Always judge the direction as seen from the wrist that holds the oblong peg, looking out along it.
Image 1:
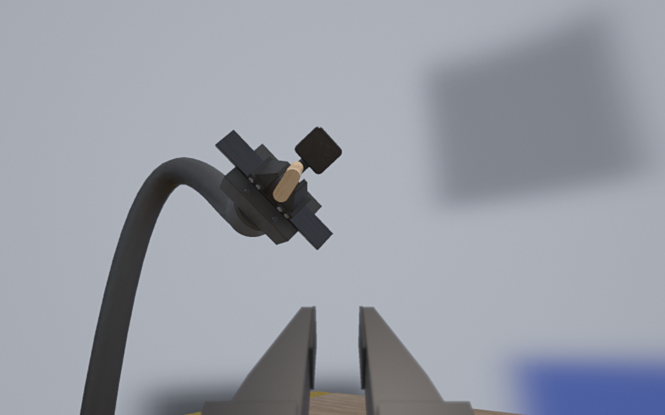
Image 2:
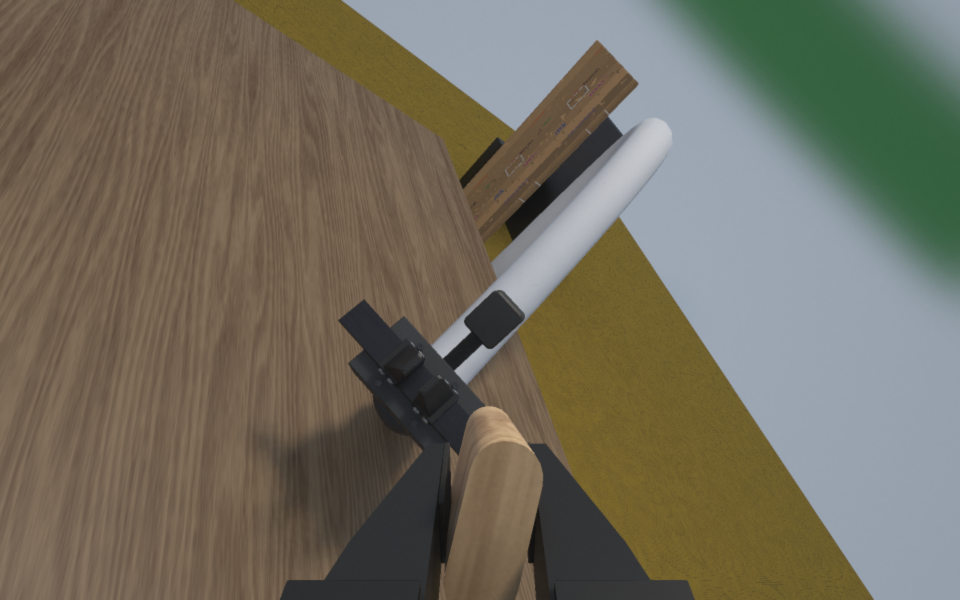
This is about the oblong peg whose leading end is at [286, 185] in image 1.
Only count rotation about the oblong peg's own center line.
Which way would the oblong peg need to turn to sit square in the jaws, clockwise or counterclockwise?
counterclockwise
